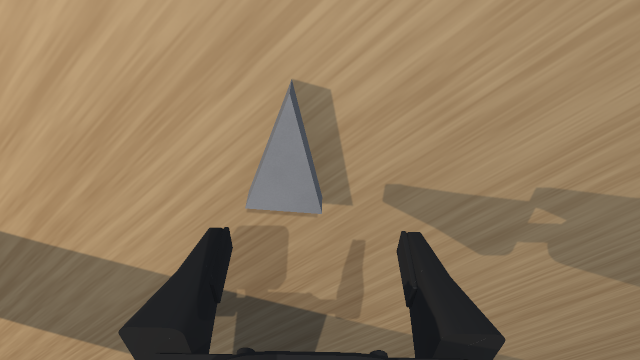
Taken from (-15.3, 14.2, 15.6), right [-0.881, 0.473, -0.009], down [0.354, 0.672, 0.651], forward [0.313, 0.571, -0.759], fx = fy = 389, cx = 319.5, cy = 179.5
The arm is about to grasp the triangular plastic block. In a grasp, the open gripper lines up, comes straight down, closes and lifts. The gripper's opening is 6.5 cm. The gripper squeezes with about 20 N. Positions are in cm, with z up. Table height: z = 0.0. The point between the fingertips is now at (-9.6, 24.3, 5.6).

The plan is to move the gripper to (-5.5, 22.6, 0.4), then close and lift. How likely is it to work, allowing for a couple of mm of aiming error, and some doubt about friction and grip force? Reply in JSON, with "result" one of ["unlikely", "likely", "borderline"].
{"result": "unlikely"}

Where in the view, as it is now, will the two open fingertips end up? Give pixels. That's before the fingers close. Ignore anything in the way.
(162, 162) and (293, 165)

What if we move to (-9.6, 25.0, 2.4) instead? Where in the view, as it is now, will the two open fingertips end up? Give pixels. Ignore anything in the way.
(253, 192) and (393, 195)

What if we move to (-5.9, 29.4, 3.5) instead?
(240, 283) and (361, 286)

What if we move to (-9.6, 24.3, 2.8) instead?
(243, 187) and (389, 191)
